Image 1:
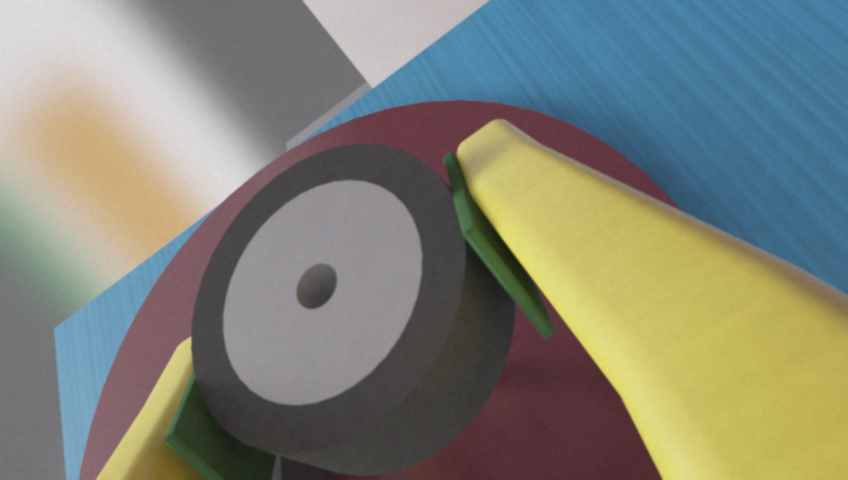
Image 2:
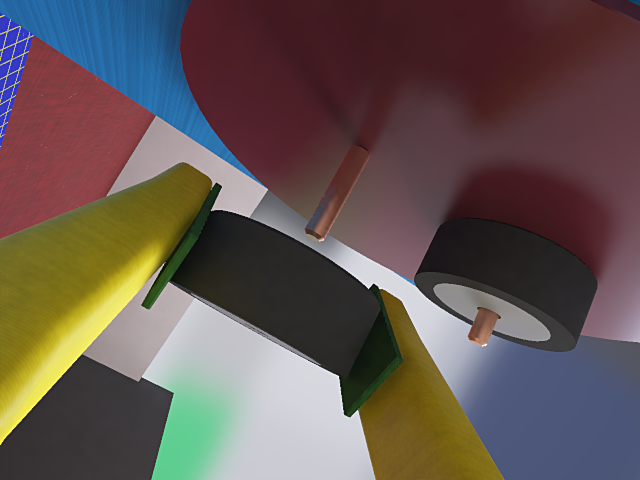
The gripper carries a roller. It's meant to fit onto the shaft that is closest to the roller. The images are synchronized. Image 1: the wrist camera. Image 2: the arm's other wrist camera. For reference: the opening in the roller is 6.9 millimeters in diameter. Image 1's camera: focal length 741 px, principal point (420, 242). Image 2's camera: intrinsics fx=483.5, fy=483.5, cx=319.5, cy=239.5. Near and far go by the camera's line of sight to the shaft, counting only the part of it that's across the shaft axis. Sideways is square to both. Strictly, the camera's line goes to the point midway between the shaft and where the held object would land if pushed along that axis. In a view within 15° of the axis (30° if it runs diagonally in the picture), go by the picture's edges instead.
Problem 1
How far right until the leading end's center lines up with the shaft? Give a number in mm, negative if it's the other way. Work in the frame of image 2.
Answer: 1.1
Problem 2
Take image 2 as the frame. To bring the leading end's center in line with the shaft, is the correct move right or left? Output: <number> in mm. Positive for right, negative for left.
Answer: 1.1
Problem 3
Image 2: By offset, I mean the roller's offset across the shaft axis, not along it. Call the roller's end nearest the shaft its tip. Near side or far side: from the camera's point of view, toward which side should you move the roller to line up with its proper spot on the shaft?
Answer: Far side
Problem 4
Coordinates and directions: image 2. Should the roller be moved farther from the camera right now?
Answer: Yes
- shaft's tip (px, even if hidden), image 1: (390, 331)
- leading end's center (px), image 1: (381, 326)
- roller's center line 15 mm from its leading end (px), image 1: (327, 293)
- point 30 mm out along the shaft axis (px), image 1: (282, 264)
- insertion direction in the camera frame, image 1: [0.47, 0.41, 0.78]
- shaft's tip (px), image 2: (312, 237)
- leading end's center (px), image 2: (293, 262)
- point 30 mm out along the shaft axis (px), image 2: (251, 346)
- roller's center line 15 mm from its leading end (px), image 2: (261, 318)
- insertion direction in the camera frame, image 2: [0.47, -0.85, 0.25]
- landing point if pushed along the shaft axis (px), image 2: (310, 232)
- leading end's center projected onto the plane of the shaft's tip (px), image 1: (407, 342)
